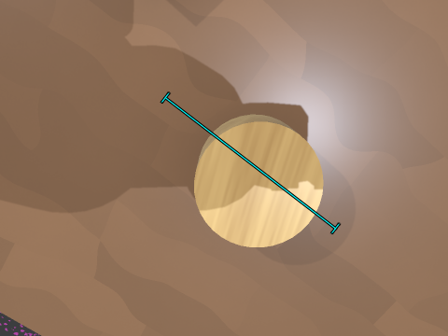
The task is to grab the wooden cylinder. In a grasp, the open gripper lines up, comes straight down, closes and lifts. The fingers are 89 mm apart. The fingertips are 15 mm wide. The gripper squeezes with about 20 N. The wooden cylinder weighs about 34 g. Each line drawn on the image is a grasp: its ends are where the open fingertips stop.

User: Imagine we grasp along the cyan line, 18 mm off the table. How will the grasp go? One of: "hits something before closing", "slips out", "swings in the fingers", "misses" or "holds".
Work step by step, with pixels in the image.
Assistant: Open fingertips: (165, 97) and (335, 228)
Way in: clear.
The fingers overlap it by 10 mm from their tips.
Width at the pads: 50 mm
Once gripped, the pads press on it head-on.
Weight: about 34 g
Center of mass: (256, 179), 4 mm horizontally from the middle of where it's gripped
The pads can hold that.
Answer: holds
